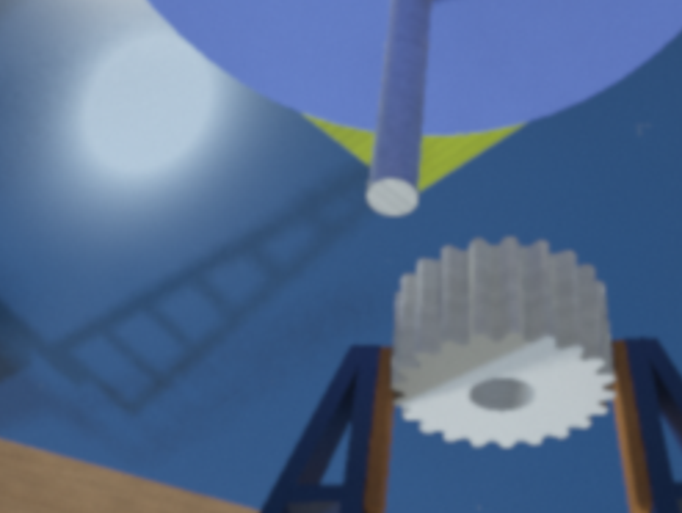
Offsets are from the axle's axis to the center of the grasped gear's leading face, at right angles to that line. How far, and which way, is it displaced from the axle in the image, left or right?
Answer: 17.2 mm right

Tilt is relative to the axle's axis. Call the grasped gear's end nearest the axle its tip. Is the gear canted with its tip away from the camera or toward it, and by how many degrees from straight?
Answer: Tip toward the camera, 2°

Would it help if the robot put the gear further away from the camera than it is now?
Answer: Yes

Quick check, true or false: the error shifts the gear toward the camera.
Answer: True

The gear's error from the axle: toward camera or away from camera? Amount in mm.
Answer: Toward camera, 2.5 mm.
